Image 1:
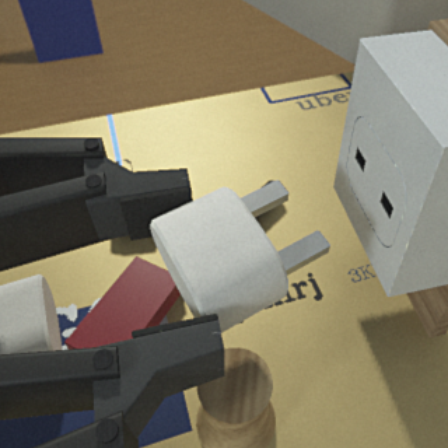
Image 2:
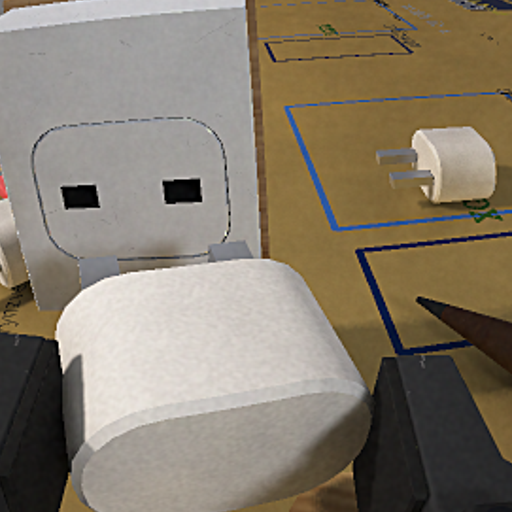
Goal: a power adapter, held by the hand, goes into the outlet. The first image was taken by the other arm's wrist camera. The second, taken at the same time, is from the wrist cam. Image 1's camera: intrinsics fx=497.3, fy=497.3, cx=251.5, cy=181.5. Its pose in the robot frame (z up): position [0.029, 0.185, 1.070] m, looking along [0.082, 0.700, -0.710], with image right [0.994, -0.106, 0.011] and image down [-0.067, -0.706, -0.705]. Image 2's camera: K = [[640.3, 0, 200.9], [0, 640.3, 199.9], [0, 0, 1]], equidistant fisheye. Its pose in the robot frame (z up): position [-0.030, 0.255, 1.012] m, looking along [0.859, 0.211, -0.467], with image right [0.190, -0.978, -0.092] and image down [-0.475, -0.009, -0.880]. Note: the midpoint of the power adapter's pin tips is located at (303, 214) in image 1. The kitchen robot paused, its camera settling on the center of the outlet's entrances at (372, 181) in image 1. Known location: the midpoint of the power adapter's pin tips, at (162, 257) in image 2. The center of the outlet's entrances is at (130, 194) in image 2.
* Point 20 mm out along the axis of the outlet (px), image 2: (113, 245)
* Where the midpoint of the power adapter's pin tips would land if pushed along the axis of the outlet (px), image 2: (177, 183)

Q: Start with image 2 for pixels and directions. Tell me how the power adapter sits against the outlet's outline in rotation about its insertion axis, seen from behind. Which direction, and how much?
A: Clockwise, 7 degrees
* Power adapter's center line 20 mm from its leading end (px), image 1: (247, 242)
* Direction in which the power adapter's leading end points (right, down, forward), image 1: [0.86, -0.41, 0.31]

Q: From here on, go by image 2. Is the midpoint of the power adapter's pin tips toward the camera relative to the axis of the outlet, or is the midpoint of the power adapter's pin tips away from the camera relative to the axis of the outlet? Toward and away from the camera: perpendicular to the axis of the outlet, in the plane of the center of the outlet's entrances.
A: Toward

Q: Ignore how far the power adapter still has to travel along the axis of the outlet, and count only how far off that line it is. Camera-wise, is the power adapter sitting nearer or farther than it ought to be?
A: nearer
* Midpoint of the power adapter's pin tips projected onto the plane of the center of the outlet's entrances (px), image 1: (386, 199)

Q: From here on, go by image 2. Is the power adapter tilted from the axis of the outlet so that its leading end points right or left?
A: Left

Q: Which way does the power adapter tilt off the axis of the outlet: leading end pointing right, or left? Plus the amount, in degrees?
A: Left, 17°
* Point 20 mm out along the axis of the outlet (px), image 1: (316, 190)

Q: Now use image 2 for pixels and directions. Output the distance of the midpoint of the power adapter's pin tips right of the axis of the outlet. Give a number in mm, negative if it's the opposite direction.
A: +8.9

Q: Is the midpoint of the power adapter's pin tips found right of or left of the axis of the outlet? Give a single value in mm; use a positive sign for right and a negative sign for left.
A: +8.9

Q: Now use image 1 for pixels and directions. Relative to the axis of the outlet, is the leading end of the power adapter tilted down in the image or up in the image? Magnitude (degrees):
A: Up, 16°

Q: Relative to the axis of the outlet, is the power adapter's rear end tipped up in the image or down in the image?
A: Down

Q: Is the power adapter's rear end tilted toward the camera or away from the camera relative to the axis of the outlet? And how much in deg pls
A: Toward, 8°
